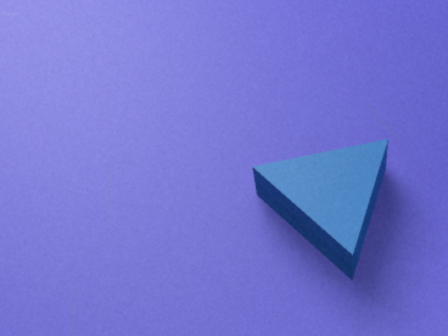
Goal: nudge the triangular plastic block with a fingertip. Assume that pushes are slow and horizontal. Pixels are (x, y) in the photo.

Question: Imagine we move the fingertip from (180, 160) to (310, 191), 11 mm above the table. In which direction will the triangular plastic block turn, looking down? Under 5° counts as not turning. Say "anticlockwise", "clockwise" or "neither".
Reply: neither

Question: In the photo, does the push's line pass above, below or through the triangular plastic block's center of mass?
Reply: Through it

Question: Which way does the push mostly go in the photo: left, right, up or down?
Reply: right
